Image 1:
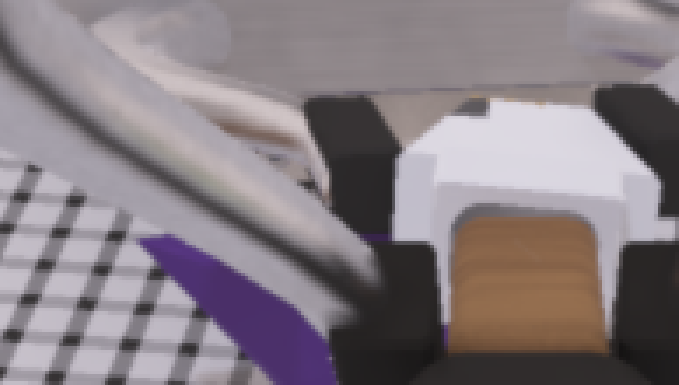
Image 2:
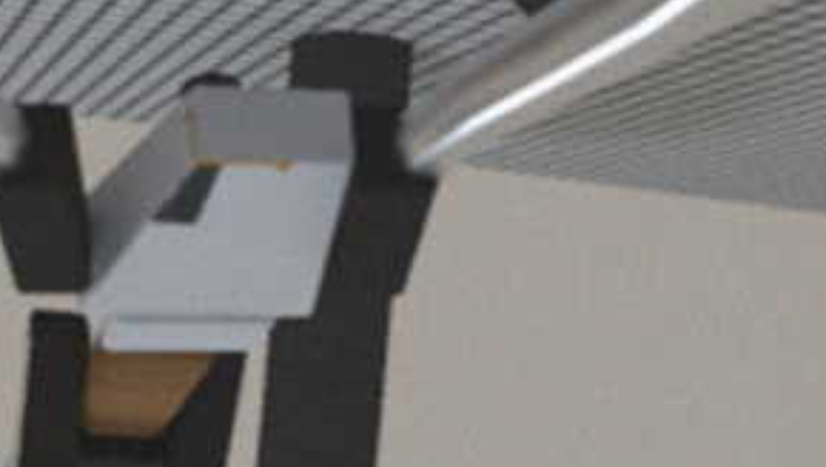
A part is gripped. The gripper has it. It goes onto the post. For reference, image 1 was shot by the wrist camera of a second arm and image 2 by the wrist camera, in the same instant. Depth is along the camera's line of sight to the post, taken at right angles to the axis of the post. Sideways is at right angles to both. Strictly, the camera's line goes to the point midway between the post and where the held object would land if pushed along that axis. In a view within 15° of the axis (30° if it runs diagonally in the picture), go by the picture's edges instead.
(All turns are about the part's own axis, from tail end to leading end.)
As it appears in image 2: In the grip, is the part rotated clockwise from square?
no

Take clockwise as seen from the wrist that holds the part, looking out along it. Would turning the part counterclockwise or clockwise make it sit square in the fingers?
clockwise
